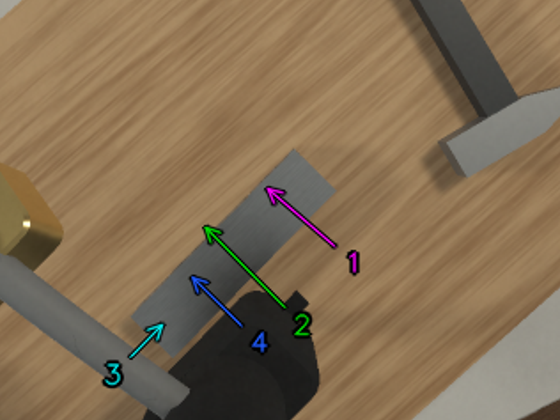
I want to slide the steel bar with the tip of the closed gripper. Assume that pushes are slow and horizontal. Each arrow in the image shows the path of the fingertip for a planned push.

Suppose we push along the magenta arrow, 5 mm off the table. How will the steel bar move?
It slides, and turns counterclockwise by about 20° (seen from above).
